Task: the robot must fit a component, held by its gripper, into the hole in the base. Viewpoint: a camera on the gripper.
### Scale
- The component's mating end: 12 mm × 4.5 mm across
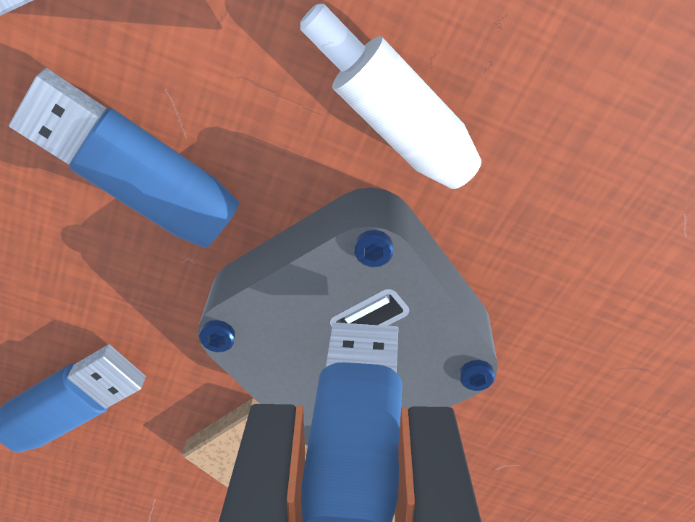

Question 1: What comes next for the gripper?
Tilt the component's back end 3° to the right, pivoting on its tip. Roll it 36° anticlockwise, as seen from its back end. Move the component 0.6 mm to the right and 1.7 mm further from the camera. Then push it straight in.

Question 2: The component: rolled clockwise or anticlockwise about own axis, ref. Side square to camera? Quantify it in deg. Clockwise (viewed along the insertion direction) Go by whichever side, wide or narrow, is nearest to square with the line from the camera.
3° anticlockwise
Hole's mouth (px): (369, 316)
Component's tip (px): (365, 332)
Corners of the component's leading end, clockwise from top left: (332, 321), (398, 325), (397, 343), (332, 339)
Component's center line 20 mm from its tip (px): (356, 416)
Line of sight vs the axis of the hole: 39°
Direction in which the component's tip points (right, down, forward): [0.09, -0.59, 0.80]
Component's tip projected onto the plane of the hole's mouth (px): (366, 309)
